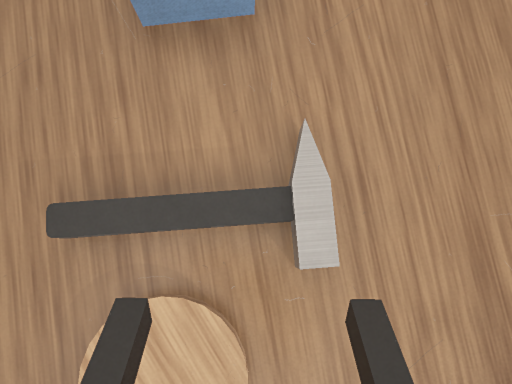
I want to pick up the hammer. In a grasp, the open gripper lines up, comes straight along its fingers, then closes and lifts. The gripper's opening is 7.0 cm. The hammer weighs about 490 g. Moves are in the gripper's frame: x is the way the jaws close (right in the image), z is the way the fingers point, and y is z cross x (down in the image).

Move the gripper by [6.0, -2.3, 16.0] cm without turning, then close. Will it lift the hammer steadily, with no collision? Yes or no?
No

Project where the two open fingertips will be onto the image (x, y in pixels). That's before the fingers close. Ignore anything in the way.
[286, 103] and [385, 104]
